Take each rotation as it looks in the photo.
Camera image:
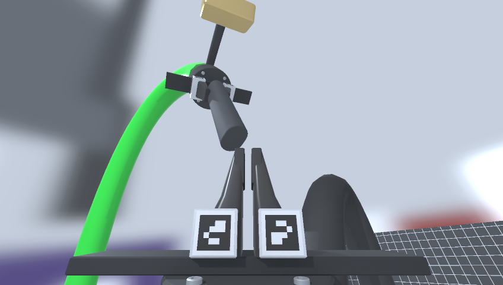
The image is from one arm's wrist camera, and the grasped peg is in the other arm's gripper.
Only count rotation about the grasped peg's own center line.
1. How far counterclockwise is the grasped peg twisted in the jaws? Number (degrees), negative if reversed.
-15
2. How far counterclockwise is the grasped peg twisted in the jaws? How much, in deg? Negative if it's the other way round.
-15
